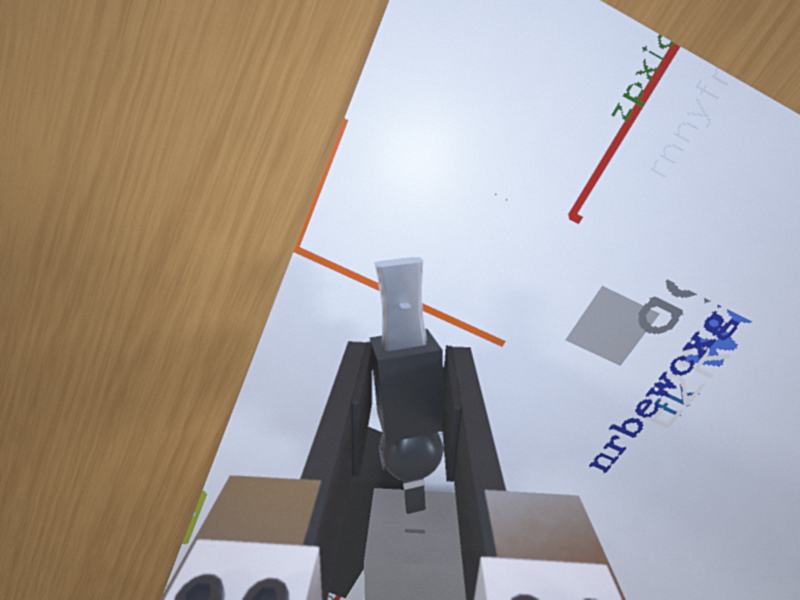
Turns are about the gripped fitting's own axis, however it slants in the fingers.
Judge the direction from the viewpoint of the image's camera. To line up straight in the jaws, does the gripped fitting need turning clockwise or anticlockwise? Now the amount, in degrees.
15 degrees clockwise
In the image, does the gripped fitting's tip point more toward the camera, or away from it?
Away
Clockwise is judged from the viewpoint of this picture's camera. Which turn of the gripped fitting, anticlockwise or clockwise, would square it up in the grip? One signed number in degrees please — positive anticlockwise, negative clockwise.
-15
